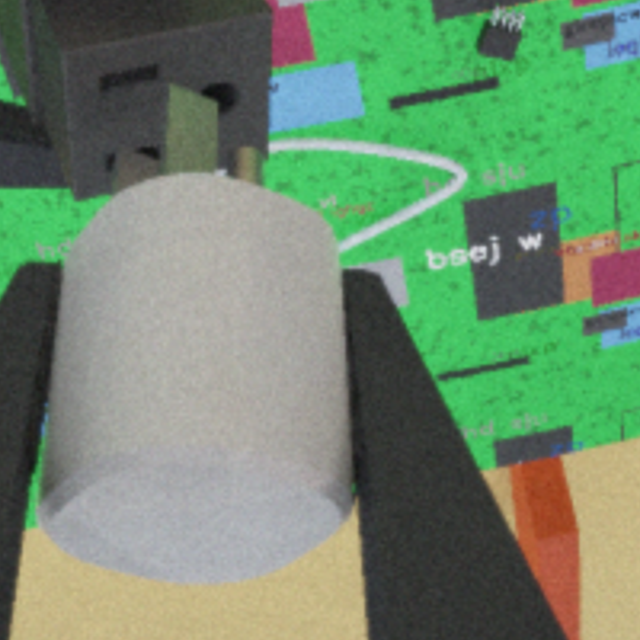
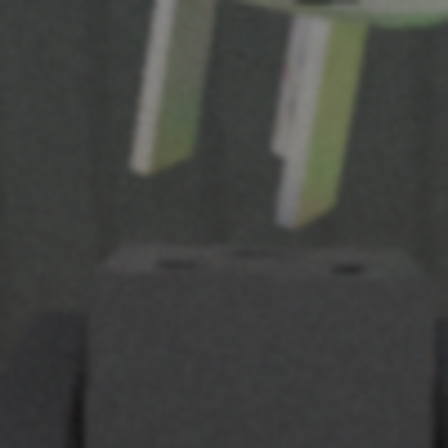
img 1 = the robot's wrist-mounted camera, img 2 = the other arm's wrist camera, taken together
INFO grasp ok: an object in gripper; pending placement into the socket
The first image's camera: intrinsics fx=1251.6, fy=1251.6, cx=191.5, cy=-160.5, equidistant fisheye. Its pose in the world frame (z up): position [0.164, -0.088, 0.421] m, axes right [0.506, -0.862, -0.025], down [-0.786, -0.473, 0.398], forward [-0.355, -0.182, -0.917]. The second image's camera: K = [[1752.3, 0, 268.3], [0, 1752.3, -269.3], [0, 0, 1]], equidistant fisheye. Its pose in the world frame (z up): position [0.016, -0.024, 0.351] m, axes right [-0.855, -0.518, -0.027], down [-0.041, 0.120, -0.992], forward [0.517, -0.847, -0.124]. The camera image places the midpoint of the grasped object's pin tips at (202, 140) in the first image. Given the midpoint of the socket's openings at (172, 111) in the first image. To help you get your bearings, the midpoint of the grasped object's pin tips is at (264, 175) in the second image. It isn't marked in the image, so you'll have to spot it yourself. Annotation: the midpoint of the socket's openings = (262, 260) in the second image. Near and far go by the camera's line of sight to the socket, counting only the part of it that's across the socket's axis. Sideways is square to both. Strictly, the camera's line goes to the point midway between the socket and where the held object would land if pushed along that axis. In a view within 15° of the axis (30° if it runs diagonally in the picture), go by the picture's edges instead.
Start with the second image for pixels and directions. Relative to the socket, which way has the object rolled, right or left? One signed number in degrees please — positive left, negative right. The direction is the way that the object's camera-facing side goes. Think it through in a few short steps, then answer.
Across its tip, its midline runs from (188, 147) to (344, 203)
Matched to the socket, that would run from (174, 160) to (354, 189)
So it's rolled about 28° left
So: 28

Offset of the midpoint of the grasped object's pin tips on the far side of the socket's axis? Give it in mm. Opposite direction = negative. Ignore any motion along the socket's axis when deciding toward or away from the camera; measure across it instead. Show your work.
The second image: tip at (264, 175), socket at (262, 260)
The first image: tip at (202, 140), socket at (172, 111)
Let g be the gap along the axis, d the offset away from the second image's camera, and s the offset to the right in the second image
s ≈ 0.0 mm
In the second image it looks 6.7 mm out along the axis: 1.0 g + 0.08 d = 6.7
In the first image it looks 1.6 mm across the axis (right is positive): 0.94 d - 0.34 s = 1.6
Solving: g = 6.6 mm, d = 1.7 mm
So: 1.7

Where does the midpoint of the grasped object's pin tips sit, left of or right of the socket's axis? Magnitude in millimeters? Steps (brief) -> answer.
Tip at (264, 175), socket at (262, 260)
Gap along the axis ≈ 6.6 mm
Pushed straight in, it lands at (262, 259)
Its miss has a component of 0.2 px right
Scale that way ≈ 12.93 px/mm
Offset = 0.2 / 12.93 = 0.0 mm
So: 0.0 mm

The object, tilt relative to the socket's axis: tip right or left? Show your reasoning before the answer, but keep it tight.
Tip at (264, 175)
10 mm back along its center line: (285, 56)
If it were straight, that would be at (267, 48)
The difference has a component of 17.7 px right
At about 12.92 px/mm, that's 17.7 / 12.92 = 1.4 mm
Its back end leans asin(1.4 / 10) = 8° that way, so its tip points left
So: Left

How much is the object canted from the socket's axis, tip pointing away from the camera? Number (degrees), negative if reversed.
20

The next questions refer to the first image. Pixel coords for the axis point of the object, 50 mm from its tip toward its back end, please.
(192, 519)

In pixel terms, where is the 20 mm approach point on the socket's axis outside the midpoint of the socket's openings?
(226, 215)

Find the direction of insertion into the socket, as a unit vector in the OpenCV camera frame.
[-0.31, -0.42, 0.85]

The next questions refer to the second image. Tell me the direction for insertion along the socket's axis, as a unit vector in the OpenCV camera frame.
[-0.02, 0.98, -0.22]

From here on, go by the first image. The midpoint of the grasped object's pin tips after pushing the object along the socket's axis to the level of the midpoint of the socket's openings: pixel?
(185, 108)

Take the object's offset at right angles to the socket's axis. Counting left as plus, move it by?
1.6 mm

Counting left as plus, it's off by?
-1.6 mm

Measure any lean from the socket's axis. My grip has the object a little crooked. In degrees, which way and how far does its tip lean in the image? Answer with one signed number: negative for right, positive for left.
-21°

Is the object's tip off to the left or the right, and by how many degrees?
The right, 21°
